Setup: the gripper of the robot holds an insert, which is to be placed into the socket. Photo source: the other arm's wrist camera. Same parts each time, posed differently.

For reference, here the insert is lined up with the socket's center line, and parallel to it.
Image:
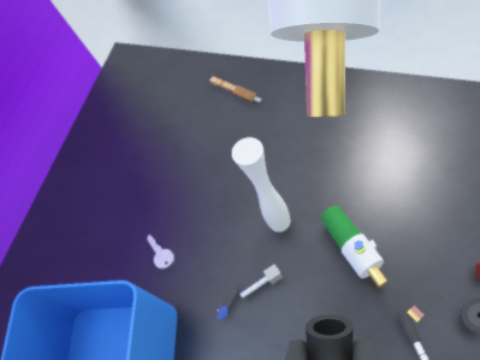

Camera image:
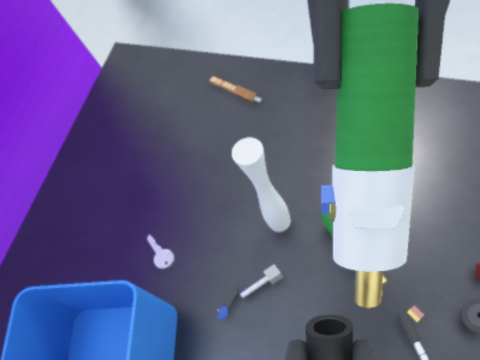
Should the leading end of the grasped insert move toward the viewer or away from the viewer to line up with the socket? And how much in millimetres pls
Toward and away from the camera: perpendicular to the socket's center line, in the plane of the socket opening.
toward, 20.0 mm

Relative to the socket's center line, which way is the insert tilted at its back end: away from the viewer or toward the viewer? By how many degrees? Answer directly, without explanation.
0 degrees

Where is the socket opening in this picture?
[329, 326]

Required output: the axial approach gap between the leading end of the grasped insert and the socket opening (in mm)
0.2 mm

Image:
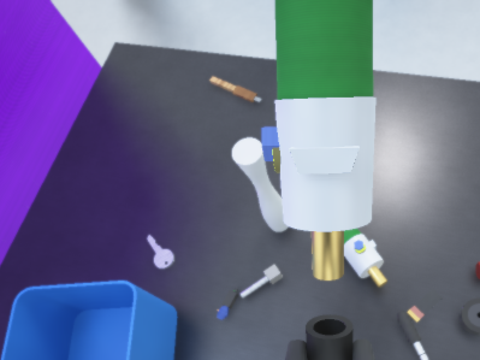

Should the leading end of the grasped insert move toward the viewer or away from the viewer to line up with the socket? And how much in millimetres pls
toward, 0.3 mm

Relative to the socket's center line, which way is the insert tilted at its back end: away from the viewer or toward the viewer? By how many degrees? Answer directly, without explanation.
0 degrees

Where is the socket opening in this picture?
[329, 326]

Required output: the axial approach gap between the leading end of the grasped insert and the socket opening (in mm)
20.6 mm

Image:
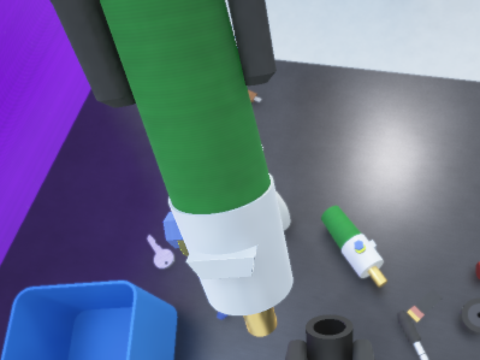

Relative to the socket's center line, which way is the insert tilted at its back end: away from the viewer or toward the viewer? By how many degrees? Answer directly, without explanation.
toward, 15 degrees

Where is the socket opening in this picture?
[329, 326]

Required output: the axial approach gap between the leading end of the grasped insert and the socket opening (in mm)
1.8 mm

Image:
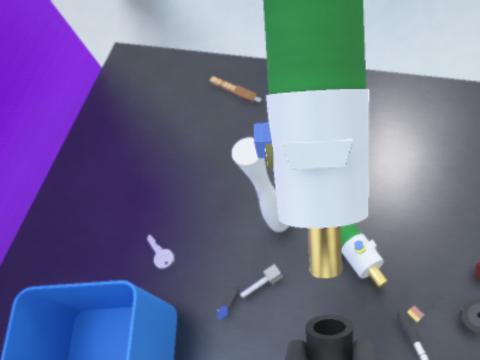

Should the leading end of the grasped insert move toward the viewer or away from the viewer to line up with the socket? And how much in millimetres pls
away, 1.3 mm

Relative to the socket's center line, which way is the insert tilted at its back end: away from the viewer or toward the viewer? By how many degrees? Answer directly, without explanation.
0 degrees

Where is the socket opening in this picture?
[329, 326]

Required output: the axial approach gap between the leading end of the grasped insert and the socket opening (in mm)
22.2 mm

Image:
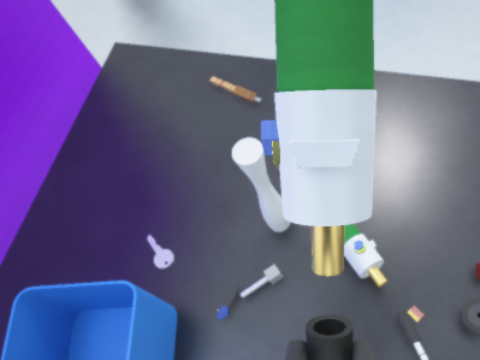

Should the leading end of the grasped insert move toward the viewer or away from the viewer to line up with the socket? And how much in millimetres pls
toward, 0.1 mm

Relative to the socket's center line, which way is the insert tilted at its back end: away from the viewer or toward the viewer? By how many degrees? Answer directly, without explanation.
0 degrees

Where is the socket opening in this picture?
[329, 326]

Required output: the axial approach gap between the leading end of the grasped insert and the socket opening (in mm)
22.3 mm

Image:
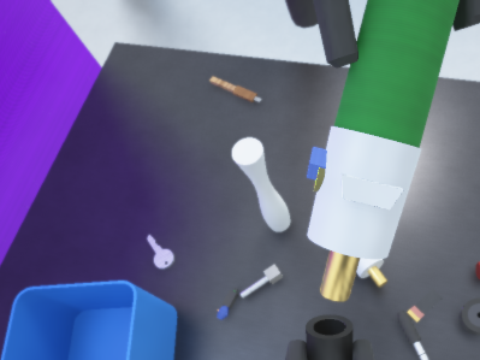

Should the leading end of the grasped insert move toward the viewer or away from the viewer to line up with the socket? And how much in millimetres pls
toward, 2.1 mm

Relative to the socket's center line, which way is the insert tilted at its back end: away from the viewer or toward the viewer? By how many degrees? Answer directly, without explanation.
away, 4 degrees

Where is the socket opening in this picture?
[329, 326]

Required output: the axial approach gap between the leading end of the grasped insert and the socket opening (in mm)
11.7 mm

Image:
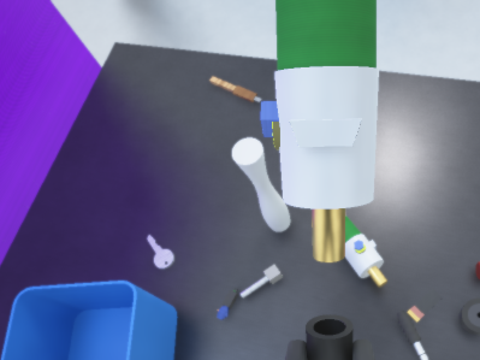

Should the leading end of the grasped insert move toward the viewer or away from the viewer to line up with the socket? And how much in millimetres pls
away, 0.1 mm

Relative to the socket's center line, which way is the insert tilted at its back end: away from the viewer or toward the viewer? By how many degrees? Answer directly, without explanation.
0 degrees

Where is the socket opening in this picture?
[329, 326]

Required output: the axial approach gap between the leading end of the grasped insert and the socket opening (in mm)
27.2 mm
